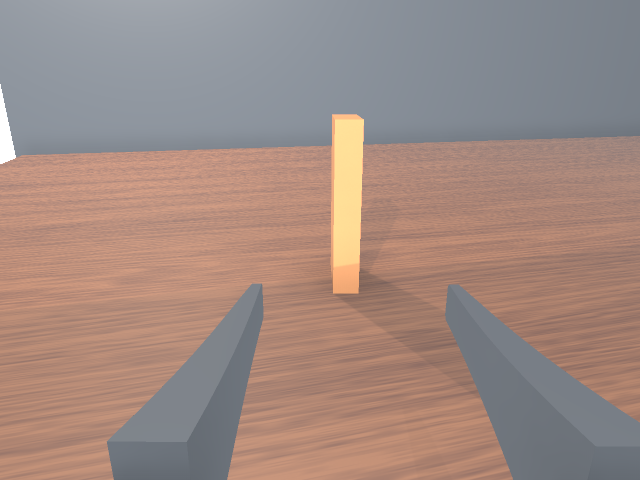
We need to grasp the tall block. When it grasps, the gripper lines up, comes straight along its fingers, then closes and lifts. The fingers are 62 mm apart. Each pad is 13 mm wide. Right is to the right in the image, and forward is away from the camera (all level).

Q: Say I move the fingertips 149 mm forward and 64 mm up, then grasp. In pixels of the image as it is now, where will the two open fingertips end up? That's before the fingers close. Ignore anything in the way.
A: [288, 93] and [390, 94]

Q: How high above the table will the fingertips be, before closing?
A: 116 mm

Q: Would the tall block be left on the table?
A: Yes.
